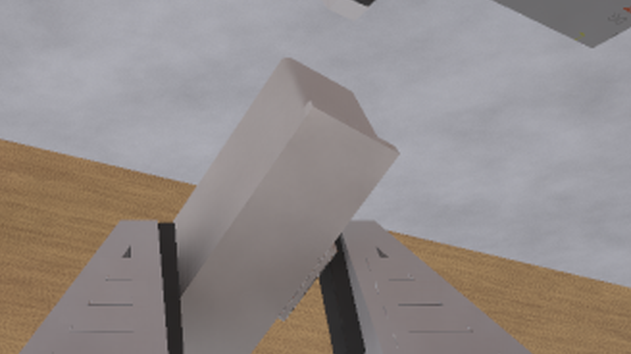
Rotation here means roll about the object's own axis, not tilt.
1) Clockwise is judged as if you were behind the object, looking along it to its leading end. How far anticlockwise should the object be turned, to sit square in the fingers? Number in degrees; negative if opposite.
29
